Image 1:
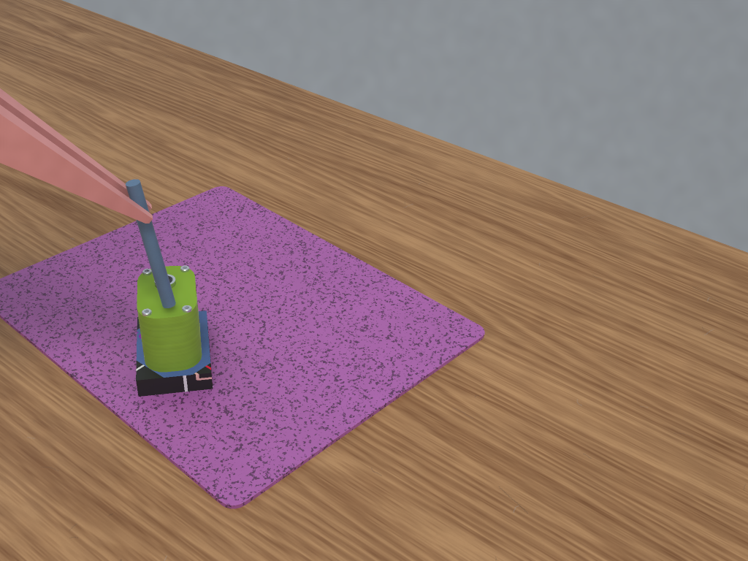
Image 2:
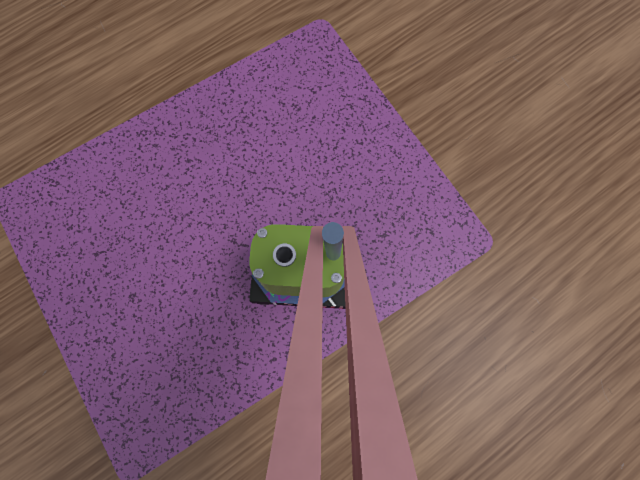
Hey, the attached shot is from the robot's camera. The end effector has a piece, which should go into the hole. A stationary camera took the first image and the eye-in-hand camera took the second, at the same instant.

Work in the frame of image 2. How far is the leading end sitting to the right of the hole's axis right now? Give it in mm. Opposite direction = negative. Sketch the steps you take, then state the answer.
Leading end at (333, 253), hole at (284, 254)
Gap along the axis ≈ 0.7 mm
Pushed straight in, it lands at (333, 253)
Its miss has a component of 49.1 px right
Scale that way ≈ 1.94 px/mm
Offset = 49.1 / 1.94 = 25.3 mm
Final answer: 25.3
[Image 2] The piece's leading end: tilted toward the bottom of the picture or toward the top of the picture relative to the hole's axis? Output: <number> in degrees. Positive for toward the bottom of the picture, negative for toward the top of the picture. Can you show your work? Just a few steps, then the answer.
Leading end at (333, 253)
50 mm back along its center line: (333, 242)
If it were straight, that would be at (336, 225)
The difference has a component of 16.6 px toward the bottom of the picture
At about 2.4 px/mm, that's 16.6 / 2.4 = 6.9 mm
Its rear end leans asin(6.9 / 50) = 8° that way, so its leading end points toward the top of the picture
Final answer: -8
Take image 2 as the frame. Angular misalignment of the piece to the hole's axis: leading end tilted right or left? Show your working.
Leading end at (333, 253)
50 mm back along its center line: (333, 242)
If it were straight, that would be at (336, 225)
The difference has a component of 3.7 px left
At about 2.49 px/mm, that's 3.7 / 2.49 = 1.5 mm
Its rear end leans asin(1.5 / 50) = 2° that way, so its leading end points right
Final answer: Right
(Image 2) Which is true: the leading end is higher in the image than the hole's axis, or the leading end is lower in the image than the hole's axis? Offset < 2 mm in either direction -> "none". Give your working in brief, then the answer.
Leading end at (333, 253), hole at (284, 254)
Gap along the axis ≈ 0.7 mm
Pushed straight in, it lands at (333, 253)
Its miss has a component of 1.0 px toward the top of the picture
Scale that way ≈ 1.89 px/mm
Offset = 1.0 / 1.89 = 0.5 mm
Final answer: none
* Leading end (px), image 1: (169, 304)
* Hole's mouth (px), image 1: (165, 280)
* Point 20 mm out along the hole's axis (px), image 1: (161, 250)
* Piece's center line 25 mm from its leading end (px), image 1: (157, 266)
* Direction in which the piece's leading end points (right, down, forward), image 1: [0.12, 0.82, 0.57]
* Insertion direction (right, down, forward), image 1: [-0.03, 0.82, 0.57]
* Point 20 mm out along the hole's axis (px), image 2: (280, 245)
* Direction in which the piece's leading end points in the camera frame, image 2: [0.04, 0.12, 0.99]
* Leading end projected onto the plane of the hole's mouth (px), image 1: (169, 305)
